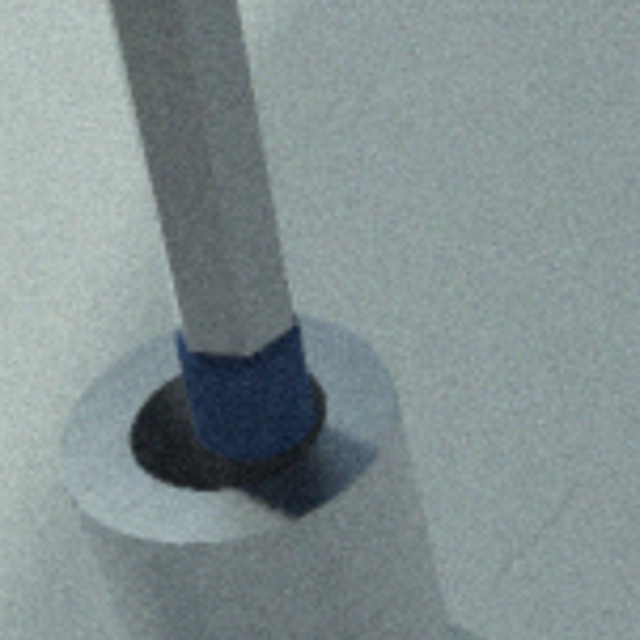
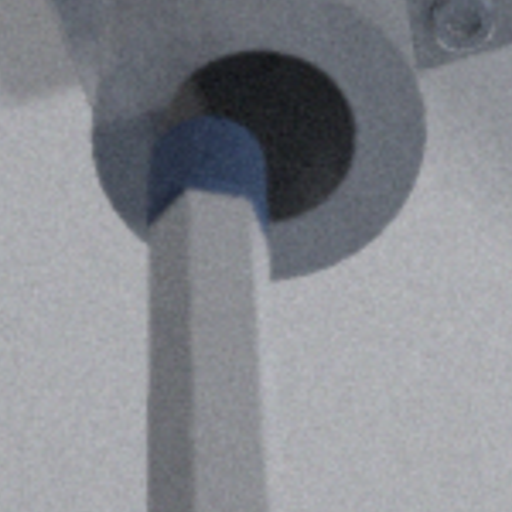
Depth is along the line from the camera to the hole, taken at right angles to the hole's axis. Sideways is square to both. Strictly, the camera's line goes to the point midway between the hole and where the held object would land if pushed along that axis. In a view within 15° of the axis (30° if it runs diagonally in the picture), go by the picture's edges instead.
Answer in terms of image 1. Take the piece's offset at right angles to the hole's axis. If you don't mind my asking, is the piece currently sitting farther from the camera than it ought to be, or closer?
closer
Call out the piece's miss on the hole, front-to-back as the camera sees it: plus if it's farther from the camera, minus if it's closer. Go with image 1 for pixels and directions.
-3.4 mm
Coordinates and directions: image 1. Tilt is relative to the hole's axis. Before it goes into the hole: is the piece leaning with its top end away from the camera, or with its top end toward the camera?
away
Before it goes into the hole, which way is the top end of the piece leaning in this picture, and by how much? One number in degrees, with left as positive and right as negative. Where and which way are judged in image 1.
-4°
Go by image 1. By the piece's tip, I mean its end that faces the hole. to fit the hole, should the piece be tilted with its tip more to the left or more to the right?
right
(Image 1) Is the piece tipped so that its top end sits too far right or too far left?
right
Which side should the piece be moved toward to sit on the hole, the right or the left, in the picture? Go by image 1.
left
